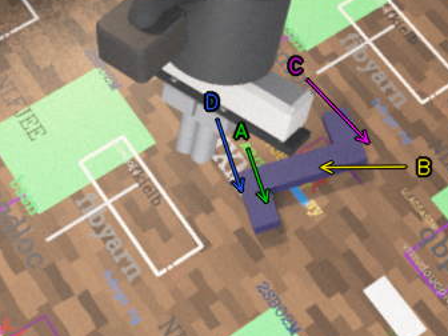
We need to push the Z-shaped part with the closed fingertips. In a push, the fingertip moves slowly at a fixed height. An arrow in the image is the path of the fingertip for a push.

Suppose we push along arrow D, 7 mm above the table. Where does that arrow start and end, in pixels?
From (217, 119) to (241, 190)

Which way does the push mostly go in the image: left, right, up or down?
down

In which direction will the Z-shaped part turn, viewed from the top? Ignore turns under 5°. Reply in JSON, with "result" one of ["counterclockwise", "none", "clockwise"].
{"result": "counterclockwise"}
